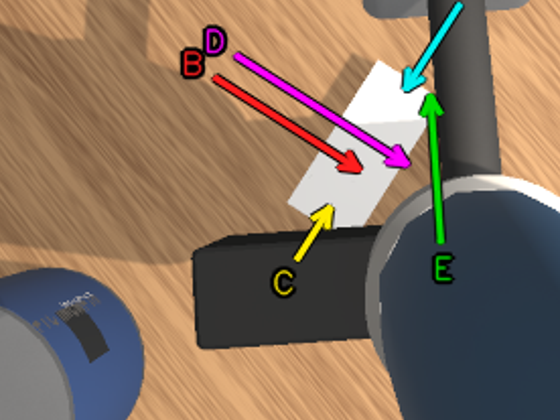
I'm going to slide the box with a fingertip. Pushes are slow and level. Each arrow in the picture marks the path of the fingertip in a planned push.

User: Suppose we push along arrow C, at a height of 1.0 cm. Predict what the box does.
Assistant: It slides along with almost no turn.
